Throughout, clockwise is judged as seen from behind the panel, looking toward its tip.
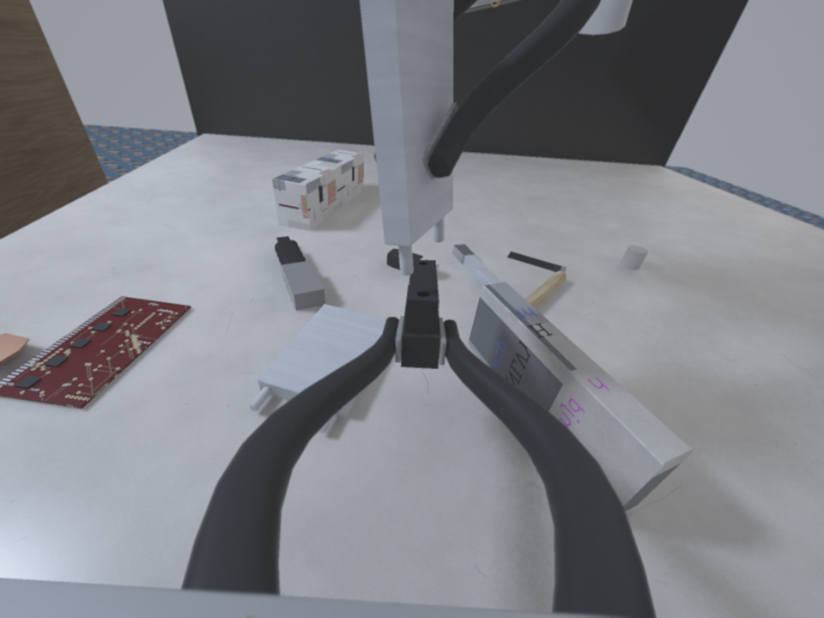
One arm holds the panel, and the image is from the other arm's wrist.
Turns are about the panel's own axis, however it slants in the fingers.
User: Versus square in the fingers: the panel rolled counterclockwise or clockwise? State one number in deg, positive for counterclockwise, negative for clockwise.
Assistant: 14
